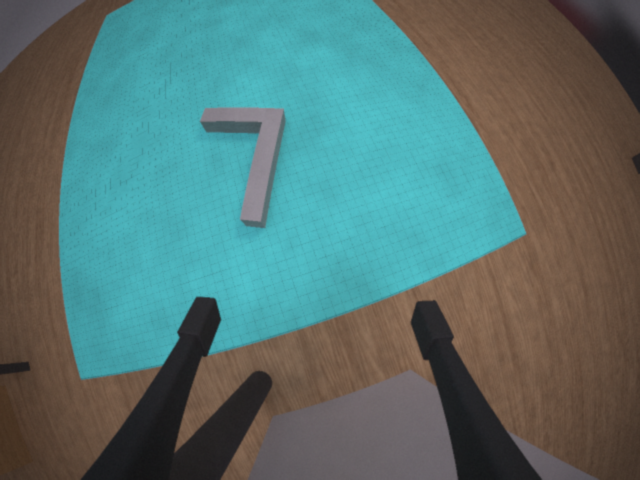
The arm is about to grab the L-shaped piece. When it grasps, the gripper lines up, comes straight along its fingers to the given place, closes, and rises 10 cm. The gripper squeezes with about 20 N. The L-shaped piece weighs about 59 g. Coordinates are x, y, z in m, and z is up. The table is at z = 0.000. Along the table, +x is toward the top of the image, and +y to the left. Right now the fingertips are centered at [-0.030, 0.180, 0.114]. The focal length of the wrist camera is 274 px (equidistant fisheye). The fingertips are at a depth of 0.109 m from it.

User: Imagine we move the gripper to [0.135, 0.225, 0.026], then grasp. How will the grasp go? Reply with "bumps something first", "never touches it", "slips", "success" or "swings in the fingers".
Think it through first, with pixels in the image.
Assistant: Open fingertips: [225, 121] and [311, 118]
Their height above the table: 0.026 m
Way in: clear.
Between the pads: nothing. They close 0.003 m short of it.
Answer: never touches it
